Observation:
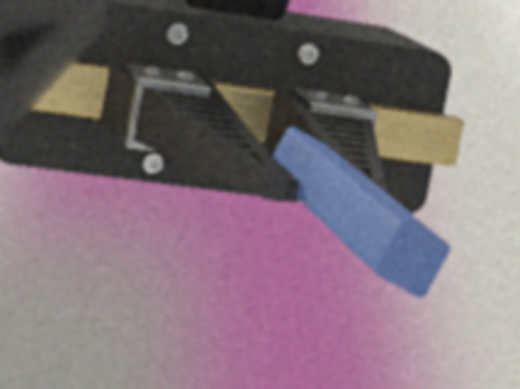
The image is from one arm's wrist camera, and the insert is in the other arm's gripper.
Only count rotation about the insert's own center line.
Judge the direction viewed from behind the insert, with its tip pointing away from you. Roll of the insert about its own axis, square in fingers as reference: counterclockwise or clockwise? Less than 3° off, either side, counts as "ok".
Counterclockwise

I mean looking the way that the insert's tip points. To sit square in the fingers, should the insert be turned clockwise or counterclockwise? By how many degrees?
20° clockwise

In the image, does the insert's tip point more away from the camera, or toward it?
Toward
